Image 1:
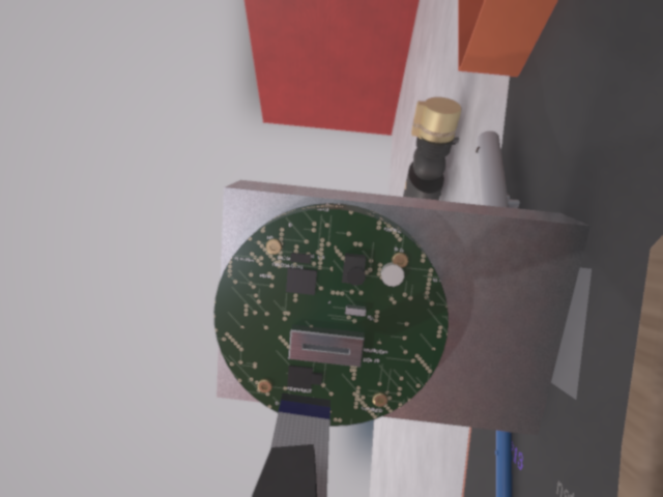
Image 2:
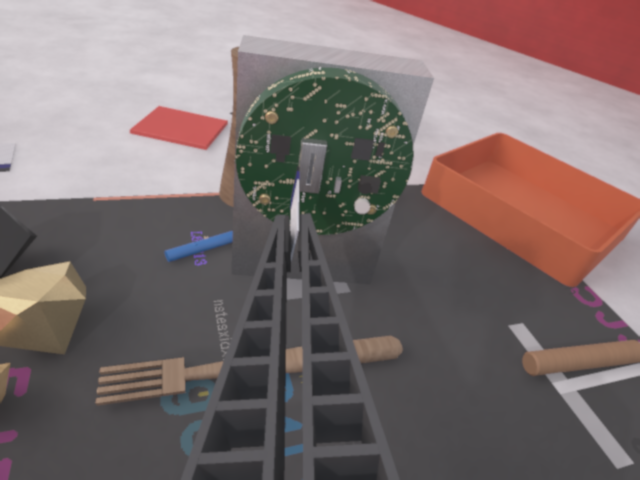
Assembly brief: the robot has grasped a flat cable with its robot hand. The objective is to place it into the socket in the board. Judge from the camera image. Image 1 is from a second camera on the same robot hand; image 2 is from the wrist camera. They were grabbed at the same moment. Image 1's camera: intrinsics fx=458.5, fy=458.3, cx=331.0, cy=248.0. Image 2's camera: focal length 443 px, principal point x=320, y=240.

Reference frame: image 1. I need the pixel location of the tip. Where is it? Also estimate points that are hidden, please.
x=306, y=397

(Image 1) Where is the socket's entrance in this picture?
x=325, y=349

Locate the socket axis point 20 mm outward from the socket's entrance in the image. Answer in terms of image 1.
x=321, y=378

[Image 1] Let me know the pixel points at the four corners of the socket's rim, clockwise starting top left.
x=302, y=344, x=349, y=349, x=348, y=354, x=302, y=348

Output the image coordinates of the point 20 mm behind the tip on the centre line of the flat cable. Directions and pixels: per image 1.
x=301, y=438

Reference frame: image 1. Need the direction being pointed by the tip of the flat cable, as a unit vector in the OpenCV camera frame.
[0.02, -0.27, 0.96]

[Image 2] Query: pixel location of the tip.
x=295, y=181

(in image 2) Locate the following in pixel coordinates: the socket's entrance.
x=310, y=169

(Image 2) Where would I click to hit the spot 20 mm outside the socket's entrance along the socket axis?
x=312, y=192

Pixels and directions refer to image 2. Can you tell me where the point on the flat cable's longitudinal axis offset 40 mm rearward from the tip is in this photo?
x=293, y=243

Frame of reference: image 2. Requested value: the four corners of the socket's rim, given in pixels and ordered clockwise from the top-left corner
x=311, y=153, x=315, y=153, x=310, y=184, x=306, y=184

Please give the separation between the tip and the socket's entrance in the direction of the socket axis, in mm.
19 mm

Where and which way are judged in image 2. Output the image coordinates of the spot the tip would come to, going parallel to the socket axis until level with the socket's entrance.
x=295, y=159

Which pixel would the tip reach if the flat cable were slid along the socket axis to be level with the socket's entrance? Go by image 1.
x=312, y=367

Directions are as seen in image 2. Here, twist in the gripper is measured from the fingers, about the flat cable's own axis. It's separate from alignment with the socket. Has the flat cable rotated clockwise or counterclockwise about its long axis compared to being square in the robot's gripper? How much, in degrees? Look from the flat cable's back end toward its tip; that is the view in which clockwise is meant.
Clockwise, 14 deg

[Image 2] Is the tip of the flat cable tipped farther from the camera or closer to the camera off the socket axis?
Closer

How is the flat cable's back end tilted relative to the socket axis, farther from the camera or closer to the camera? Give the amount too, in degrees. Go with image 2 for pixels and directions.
Farther, 2 deg

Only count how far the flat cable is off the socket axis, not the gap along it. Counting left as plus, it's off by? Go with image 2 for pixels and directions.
7 mm

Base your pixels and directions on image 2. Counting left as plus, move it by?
-7 mm

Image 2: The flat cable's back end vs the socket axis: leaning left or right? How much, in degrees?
Left, 1 deg

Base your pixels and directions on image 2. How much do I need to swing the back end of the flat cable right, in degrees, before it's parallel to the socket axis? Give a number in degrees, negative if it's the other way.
1

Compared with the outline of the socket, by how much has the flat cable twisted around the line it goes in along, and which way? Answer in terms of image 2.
Clockwise, 3°.

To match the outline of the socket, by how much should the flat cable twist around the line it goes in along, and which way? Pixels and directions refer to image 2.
Anticlockwise, 3°.

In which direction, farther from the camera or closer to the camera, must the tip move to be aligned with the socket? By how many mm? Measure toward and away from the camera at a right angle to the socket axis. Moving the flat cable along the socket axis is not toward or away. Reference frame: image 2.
Farther, 6 mm

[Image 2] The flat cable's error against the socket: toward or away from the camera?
Toward

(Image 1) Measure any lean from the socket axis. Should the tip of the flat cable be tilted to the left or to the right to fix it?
The tip should be tilted to the right.

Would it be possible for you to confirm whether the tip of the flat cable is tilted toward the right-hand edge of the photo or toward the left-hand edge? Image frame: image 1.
It is tilted toward the left-hand edge.

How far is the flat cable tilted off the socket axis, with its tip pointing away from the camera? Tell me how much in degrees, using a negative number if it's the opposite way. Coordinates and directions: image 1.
-1
